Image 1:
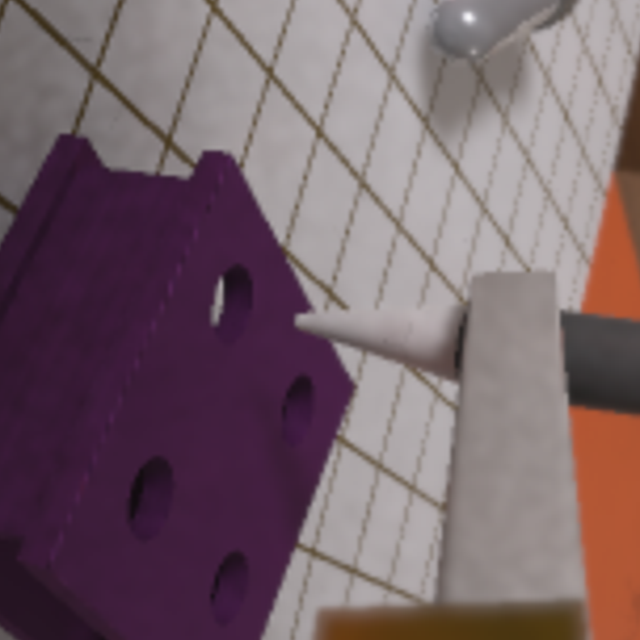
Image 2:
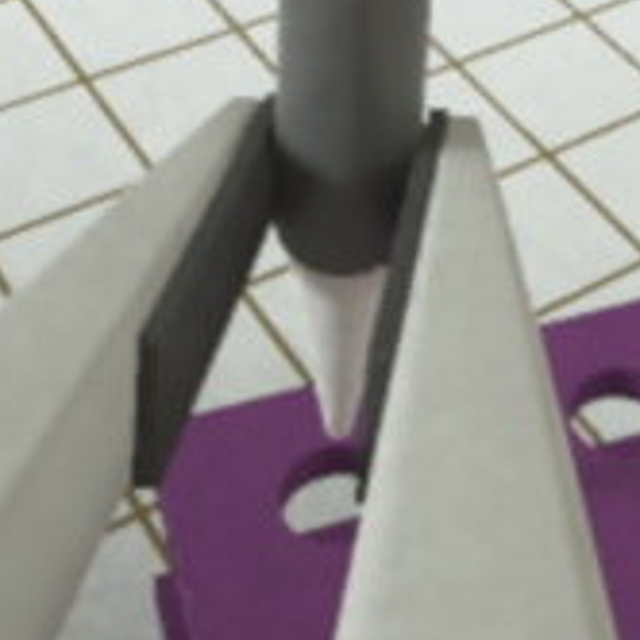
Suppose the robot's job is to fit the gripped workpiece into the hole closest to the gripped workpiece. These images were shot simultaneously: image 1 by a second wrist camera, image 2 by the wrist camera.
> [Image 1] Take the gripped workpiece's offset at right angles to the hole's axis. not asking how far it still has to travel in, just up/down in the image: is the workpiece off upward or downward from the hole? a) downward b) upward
a
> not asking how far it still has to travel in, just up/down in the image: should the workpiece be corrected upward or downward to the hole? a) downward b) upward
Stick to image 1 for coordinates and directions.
b
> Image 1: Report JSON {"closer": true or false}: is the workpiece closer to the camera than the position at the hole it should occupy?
{"closer": true}
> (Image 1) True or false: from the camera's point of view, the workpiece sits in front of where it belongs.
True
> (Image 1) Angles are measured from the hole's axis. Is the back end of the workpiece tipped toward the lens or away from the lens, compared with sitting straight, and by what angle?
Away from the lens, 2°
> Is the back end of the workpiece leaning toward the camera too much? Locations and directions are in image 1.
No
